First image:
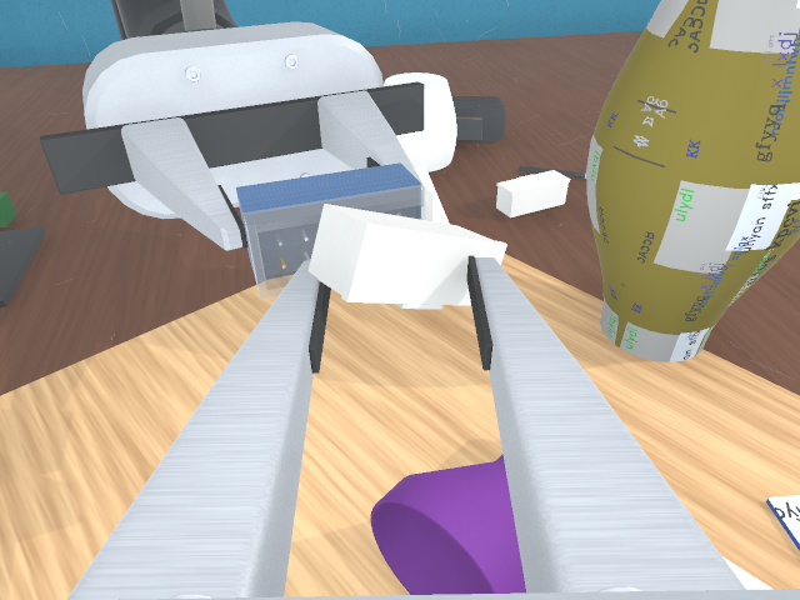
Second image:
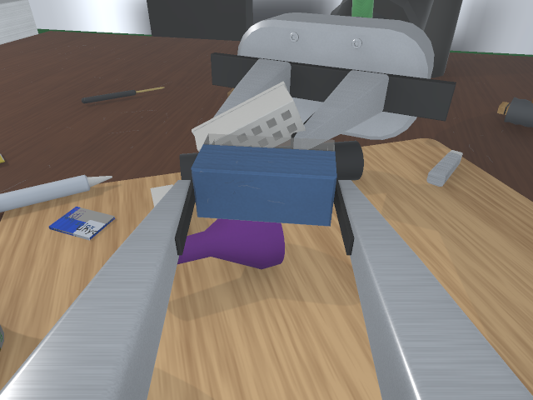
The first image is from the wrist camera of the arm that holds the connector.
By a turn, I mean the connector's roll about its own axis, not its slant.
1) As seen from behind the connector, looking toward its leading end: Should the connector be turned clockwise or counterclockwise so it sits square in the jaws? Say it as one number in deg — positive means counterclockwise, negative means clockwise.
21
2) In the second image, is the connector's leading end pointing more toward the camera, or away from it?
Toward
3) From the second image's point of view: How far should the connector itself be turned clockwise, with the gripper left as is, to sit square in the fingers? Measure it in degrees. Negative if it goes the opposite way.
21
